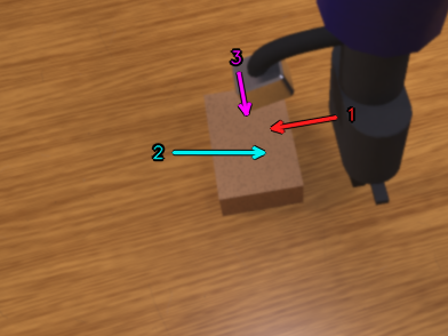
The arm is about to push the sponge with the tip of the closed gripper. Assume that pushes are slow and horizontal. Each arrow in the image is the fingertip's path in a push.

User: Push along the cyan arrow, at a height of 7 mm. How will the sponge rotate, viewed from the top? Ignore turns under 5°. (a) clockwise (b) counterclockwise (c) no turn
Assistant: c
